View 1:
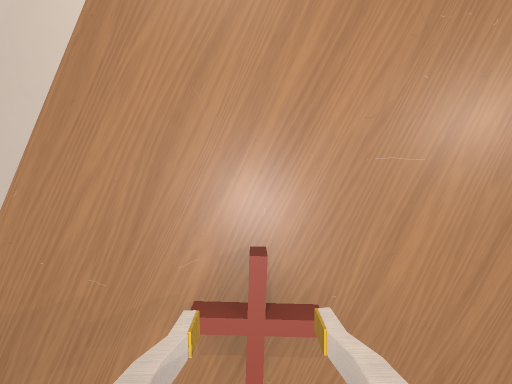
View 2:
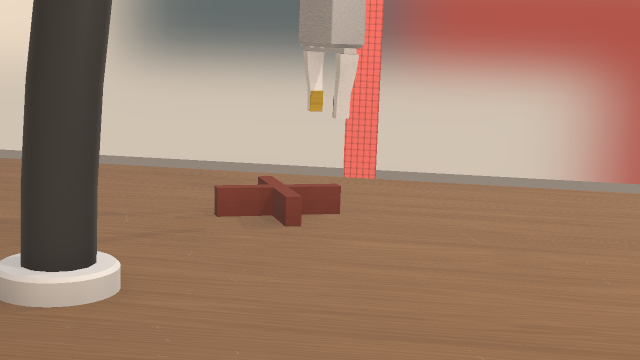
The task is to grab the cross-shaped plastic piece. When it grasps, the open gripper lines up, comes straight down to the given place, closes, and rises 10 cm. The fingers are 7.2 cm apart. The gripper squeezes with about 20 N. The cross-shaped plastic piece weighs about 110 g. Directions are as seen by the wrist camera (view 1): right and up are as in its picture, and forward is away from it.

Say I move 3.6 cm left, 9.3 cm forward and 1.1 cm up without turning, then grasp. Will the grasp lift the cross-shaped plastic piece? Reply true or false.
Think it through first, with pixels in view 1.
Open fingertips: (182, 263) and (256, 262)
Their height above the table: 1.4 cm
Way in: a finger hits the cross-shaped plastic piece at (257, 261).
Answer: false
